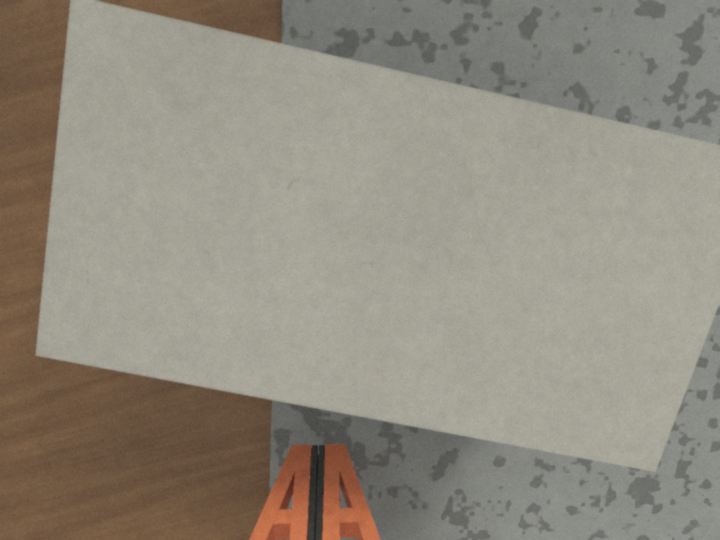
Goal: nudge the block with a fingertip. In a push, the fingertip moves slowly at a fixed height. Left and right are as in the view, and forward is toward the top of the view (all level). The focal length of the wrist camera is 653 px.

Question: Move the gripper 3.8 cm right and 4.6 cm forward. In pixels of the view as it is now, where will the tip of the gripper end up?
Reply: [500, 249]

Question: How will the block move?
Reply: It slides, and turns counterclockwise by about 25° (seen from above).
